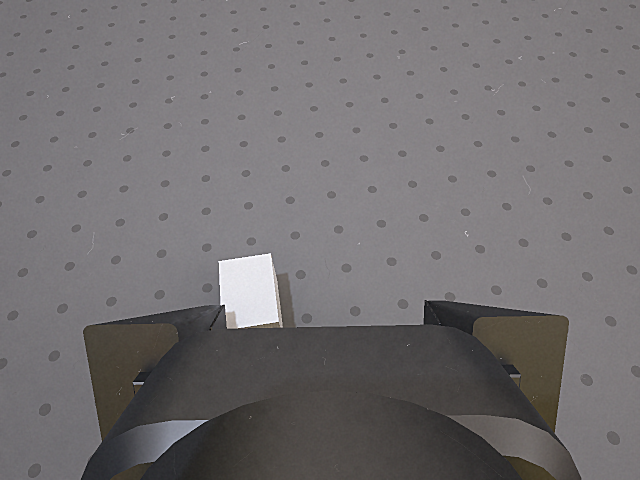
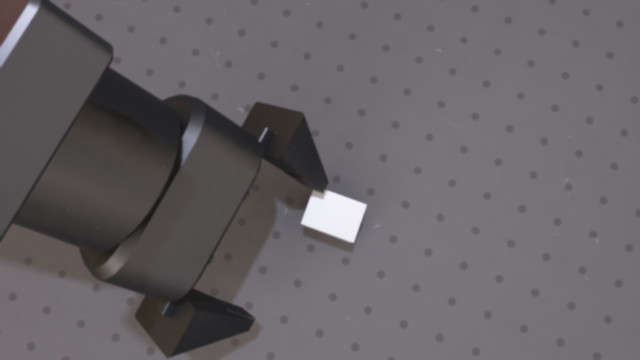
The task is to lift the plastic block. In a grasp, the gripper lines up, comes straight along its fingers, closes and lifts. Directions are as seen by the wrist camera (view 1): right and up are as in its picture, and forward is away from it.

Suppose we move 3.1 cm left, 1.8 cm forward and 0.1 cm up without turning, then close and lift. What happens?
It's held firmly, and lifts cleanly.

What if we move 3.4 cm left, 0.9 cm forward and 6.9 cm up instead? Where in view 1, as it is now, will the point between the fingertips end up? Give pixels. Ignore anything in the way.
(243, 153)

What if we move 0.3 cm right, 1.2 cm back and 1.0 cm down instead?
(333, 353)
